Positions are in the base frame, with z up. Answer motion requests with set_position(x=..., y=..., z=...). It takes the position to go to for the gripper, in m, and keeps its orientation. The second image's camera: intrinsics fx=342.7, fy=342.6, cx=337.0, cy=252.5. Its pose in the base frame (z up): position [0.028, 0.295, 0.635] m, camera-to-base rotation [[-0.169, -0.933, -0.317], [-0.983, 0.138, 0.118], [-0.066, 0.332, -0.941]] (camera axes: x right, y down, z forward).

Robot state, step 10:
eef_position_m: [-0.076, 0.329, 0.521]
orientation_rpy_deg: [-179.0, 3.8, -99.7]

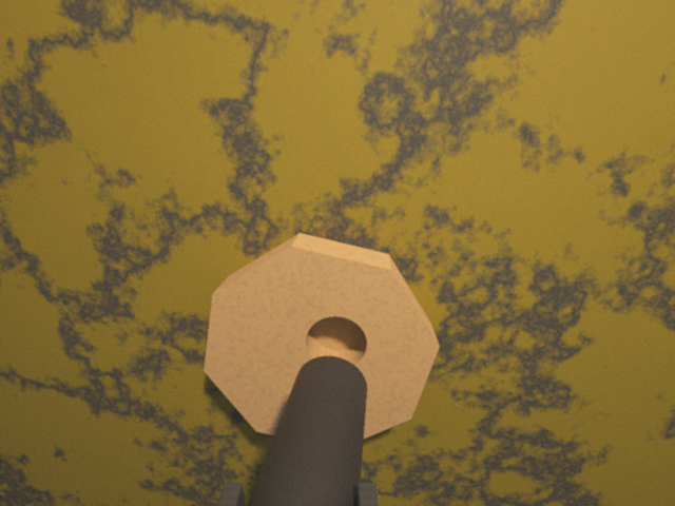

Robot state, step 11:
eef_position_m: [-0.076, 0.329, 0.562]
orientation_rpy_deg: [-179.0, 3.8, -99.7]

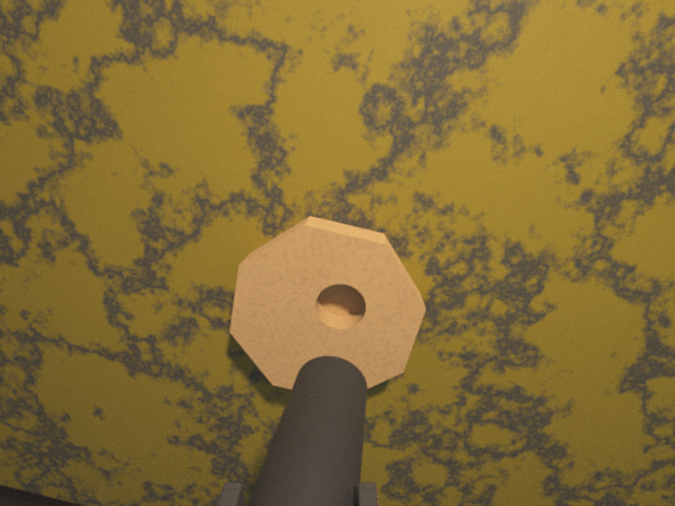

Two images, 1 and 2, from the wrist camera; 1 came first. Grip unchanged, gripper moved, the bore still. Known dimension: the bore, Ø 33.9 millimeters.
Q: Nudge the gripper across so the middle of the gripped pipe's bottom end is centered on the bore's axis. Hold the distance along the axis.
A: set_position(x=-0.074, y=0.329, z=0.562)
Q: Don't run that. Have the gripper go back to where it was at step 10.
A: set_position(x=-0.076, y=0.329, z=0.521)
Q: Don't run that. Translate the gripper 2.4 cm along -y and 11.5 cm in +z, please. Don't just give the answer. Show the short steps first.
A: Now at [-0.076, 0.329, 0.562]
Move by [0.000, -0.024, 0.115]
x: -0.076 + 0.000 = -0.076
y: 0.329 - 0.024 = 0.305
z: 0.562 + 0.115 = 0.677
Answer: set_position(x=-0.076, y=0.305, z=0.677)
